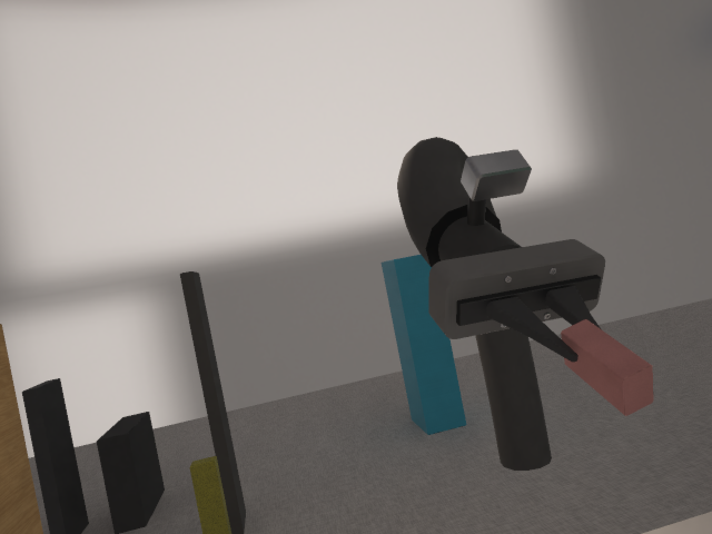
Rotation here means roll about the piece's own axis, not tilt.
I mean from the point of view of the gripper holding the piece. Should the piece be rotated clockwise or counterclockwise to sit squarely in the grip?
Counterclockwise

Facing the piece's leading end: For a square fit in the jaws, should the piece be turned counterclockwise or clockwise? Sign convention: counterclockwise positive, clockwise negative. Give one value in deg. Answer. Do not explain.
-14

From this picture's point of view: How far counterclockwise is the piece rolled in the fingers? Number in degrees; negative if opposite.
14

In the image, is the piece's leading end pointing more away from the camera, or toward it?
Toward
